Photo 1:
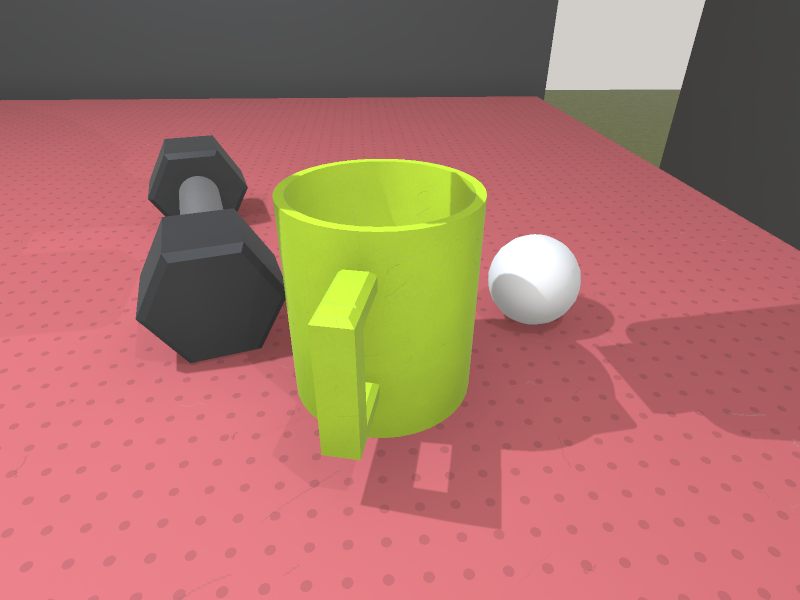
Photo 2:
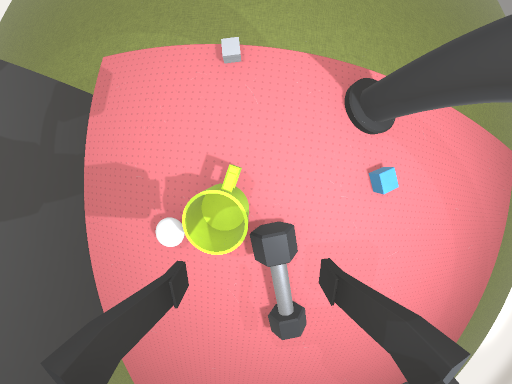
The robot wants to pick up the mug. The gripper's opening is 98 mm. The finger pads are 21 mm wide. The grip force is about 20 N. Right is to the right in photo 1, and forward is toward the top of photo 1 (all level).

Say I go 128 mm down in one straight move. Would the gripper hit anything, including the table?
Yes.
